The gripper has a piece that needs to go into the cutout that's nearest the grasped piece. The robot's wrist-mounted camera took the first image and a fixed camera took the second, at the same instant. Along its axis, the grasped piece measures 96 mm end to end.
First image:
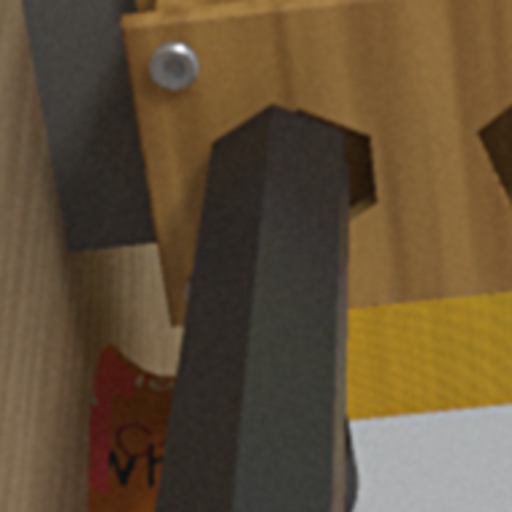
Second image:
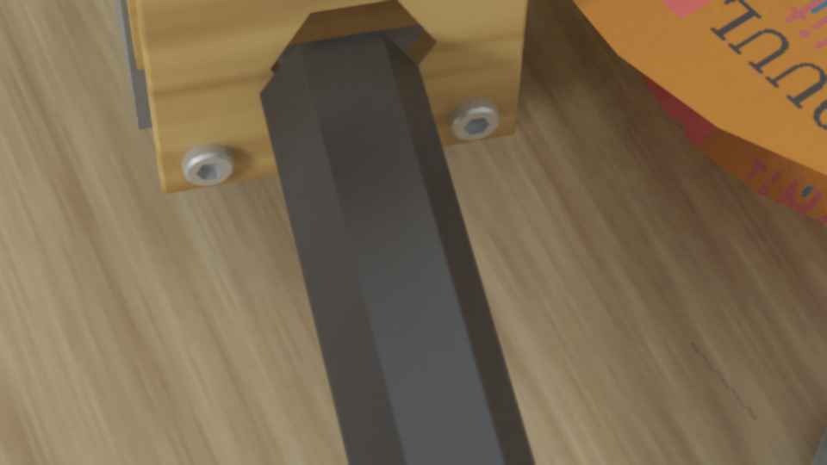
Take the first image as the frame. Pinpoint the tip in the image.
(281, 169)
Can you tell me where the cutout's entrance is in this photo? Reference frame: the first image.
(307, 177)
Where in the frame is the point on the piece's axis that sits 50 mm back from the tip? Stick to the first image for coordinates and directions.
(259, 426)
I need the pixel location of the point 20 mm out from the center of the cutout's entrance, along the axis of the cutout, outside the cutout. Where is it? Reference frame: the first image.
(313, 264)
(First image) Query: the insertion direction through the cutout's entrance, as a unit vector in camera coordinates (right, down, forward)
[-0.01, -0.40, 0.91]
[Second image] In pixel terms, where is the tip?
(339, 80)
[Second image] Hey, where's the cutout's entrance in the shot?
(353, 55)
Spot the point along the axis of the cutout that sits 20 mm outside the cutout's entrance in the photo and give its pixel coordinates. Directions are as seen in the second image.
(394, 198)
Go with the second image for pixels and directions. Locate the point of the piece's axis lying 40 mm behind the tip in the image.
(423, 393)
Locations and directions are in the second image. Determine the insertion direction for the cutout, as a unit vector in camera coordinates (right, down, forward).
[-0.23, -0.80, 0.56]
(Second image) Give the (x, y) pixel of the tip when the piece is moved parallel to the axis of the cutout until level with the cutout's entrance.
(338, 75)
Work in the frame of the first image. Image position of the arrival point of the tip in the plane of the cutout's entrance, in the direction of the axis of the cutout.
(281, 166)
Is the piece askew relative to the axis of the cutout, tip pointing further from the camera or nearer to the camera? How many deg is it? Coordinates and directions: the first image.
Nearer, 1°
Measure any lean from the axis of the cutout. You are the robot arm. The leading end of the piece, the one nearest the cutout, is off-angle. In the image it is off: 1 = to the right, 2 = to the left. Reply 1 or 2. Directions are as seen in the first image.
1
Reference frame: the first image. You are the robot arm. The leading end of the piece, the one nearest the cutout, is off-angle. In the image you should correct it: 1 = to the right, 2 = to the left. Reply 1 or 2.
2
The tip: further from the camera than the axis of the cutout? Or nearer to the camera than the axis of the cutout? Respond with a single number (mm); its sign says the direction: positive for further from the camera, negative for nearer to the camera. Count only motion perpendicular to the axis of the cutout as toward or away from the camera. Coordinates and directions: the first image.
-1.6
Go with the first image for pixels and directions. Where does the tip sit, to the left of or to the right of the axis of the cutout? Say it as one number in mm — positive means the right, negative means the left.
-3.1
